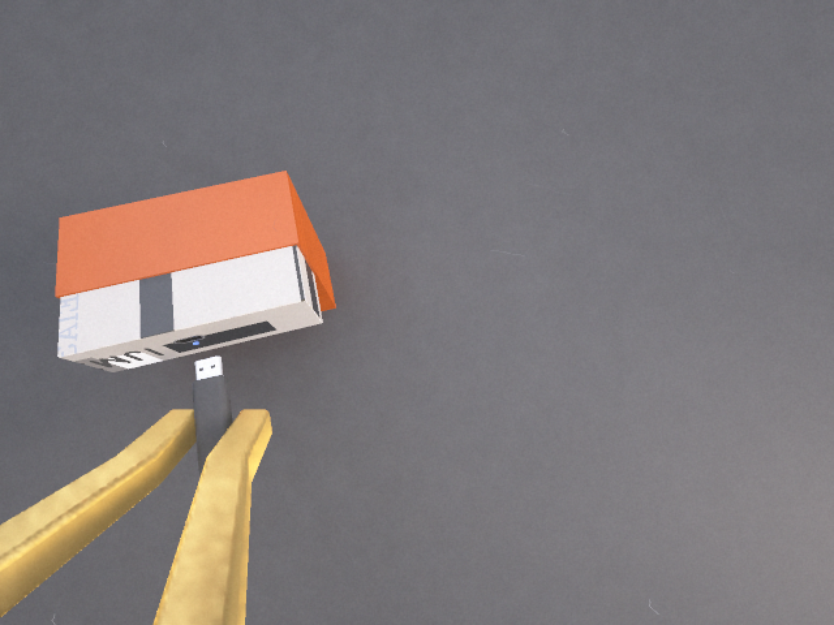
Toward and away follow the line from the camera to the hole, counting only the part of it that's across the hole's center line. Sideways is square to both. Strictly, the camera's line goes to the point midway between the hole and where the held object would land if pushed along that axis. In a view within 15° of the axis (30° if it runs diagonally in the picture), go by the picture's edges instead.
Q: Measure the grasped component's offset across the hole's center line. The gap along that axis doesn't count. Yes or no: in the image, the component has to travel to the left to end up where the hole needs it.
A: Yes
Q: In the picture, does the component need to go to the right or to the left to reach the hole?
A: It needs to go to the left.
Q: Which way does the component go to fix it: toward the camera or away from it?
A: Away from the camera, 3.9 mm.
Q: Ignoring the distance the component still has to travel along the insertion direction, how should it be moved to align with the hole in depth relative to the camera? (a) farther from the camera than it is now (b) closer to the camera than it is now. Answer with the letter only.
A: a
